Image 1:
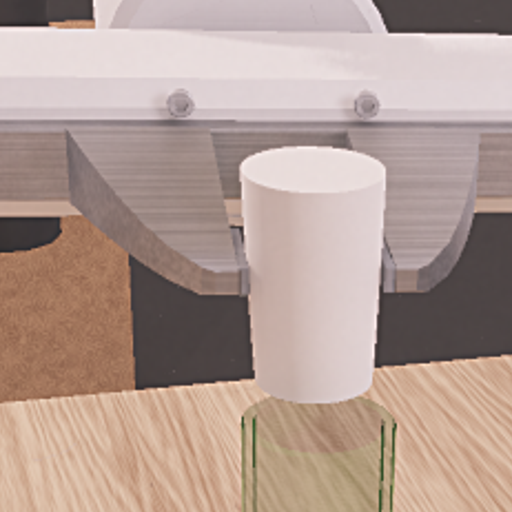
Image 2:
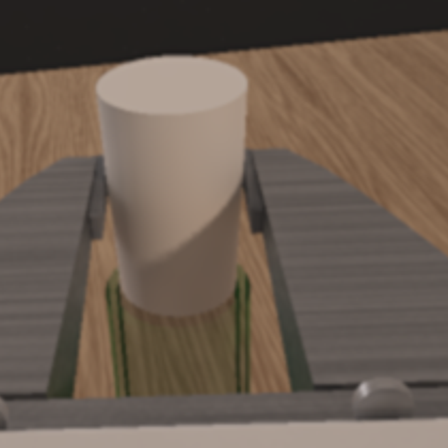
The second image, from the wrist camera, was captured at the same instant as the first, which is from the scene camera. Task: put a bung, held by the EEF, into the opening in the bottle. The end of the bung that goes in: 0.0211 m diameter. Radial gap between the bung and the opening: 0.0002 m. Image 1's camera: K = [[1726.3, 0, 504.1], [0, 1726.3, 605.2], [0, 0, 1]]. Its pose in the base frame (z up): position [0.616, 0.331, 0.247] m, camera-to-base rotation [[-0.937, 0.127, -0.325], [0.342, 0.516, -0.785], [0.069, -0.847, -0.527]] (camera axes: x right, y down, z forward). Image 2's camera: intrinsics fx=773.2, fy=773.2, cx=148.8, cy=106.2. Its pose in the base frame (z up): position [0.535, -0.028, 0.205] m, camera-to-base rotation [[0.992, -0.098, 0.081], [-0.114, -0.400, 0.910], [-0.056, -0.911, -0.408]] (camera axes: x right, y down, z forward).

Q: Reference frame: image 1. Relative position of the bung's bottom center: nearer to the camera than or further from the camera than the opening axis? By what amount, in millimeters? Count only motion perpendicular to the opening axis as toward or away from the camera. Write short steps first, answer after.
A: Image 1: bottom at (313, 378), opening at (319, 423)
Image 2: bottom at (178, 278), opening at (177, 286)
Let g be the gap along the axis, d the offset away from image 1's camera, and s the offset to the right in image 1
s ≈ -0.9 mm
In image 1 it looks 7.3 mm out along the axis: 0.9 g + 0.44 d = 7.3
In image 2 it looks 1.2 mm out along the axis: 0.8 g - 0.6 d + 0.09 s = 1.2
Solving: g = 5.5 mm, d = 5.3 mm
=> 5.3 mm further
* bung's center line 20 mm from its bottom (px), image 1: (313, 263)
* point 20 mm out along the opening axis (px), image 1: (320, 308)
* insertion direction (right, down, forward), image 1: [-0.07, 0.85, 0.53]
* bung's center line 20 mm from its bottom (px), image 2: (174, 173)
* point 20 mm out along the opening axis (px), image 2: (172, 187)
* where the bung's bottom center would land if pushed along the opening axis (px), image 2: (179, 305)
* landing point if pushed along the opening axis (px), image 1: (313, 409)
